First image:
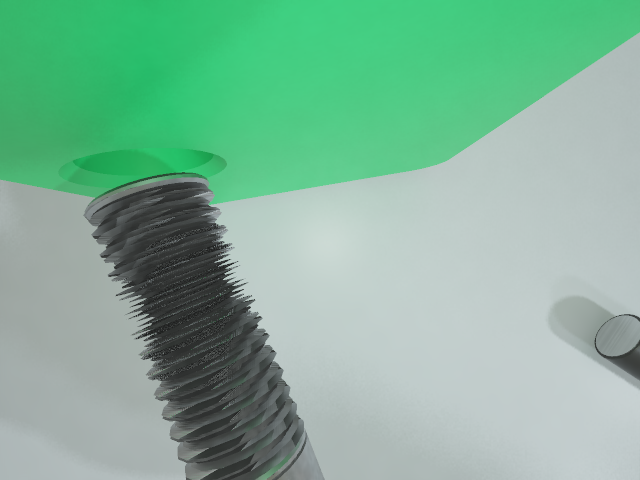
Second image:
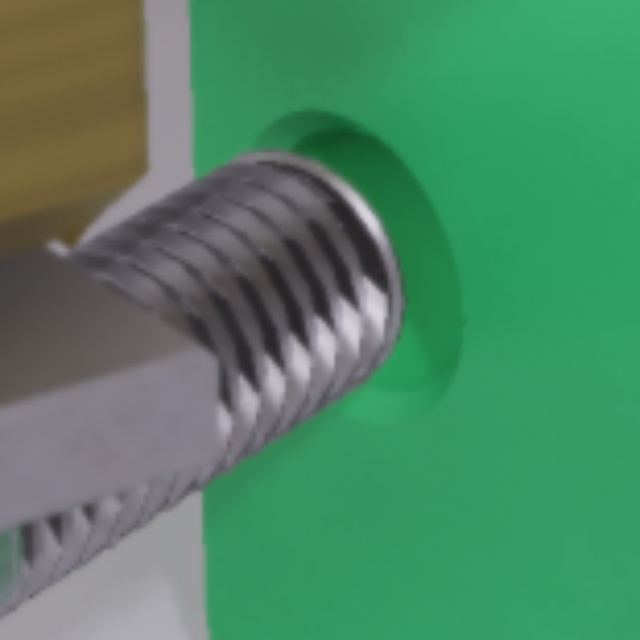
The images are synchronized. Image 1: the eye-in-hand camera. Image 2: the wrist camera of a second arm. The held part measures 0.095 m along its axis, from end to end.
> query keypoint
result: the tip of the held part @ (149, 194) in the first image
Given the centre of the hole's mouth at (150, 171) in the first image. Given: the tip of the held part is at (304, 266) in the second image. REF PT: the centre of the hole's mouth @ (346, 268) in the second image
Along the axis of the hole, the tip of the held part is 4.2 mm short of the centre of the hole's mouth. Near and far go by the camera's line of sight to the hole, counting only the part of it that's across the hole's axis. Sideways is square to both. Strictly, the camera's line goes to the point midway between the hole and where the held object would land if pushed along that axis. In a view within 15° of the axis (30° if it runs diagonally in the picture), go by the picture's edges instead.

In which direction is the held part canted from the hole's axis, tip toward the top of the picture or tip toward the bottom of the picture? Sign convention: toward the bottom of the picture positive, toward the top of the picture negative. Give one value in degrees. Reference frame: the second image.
-7

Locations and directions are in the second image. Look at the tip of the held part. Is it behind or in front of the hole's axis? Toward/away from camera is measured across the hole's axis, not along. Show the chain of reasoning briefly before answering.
The second image: tip at (304, 266), hole at (346, 268)
The first image: tip at (149, 194), hole at (150, 171)
Let g be the gap along the axis, d the offset away from the second image's camera, and s the offset downward in the second image
s ≈ -1.3 mm
In the second image it looks 2.8 mm out along the axis: 0.79 g + 0.62 d = 2.8
In the first image it looks 3.8 mm out along the axis: 0.97 g + 0.21 d + 0.13 s = 3.8
Solving: g = 4.3 mm, d = -1.0 mm
Final answer: In front

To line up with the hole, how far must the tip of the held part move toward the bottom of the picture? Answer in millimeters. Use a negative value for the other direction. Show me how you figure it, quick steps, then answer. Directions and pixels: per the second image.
Tip at (304, 266), hole at (346, 268)
Gap along the axis ≈ 4.2 mm
Pushed straight in, it lands at (345, 249)
Its miss has a component of 17.4 px toward the top of the picture
Scale that way ≈ 13.07 px/mm
Offset = 17.4 / 13.07 = 1.3 mm
Final answer: +1.3

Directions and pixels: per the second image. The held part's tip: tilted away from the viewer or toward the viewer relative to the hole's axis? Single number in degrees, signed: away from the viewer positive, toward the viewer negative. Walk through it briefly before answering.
Tip at (304, 266)
10 mm back along its center line: (226, 313)
If it were straight, that would be at (206, 305)
The difference has a component of 13.4 px toward the viewer
At about 7.89 px/mm, that's 13.4 / 7.89 = 1.7 mm
Its rear end leans asin(1.7 / 10) = 10° that way, so its tip points away from the viewer
Final answer: +10
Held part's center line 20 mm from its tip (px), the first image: (193, 308)
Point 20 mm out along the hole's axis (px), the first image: (169, 288)
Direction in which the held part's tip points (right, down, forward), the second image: [0.66, -0.30, 0.69]
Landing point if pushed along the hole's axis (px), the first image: (145, 169)
